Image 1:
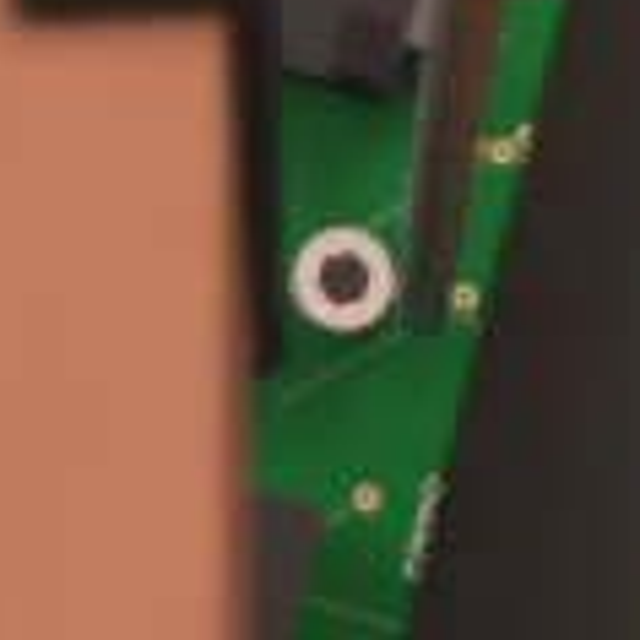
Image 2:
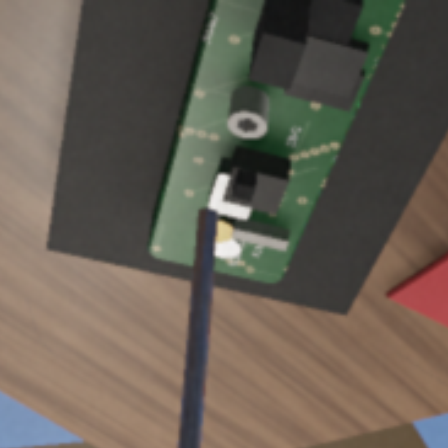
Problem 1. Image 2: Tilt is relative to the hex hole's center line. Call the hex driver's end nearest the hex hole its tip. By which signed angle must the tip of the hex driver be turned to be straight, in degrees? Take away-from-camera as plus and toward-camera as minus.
+8°
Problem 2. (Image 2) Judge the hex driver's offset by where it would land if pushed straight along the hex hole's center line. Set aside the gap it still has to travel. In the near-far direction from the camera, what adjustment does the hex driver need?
Move it farther from the camera.
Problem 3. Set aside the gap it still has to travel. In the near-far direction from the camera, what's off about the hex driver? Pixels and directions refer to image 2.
It's too near the camera.
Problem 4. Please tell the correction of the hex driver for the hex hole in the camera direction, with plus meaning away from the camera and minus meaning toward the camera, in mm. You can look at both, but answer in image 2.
+3 mm
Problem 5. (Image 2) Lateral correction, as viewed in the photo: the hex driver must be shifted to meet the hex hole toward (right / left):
Right
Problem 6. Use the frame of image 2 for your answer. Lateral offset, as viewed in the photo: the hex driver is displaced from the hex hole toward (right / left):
Left
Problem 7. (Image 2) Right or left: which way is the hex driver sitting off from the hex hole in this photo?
left
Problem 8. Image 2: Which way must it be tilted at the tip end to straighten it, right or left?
right
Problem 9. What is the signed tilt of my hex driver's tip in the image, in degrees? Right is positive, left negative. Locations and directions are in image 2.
-2°
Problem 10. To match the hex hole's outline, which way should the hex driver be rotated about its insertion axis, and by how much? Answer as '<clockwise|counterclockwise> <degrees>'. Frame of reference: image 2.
clockwise 18
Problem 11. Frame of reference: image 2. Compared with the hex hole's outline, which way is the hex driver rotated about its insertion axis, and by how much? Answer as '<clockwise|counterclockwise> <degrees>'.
counterclockwise 18
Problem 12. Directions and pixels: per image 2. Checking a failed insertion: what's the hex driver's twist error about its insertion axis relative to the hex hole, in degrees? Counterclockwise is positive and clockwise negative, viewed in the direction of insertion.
18°
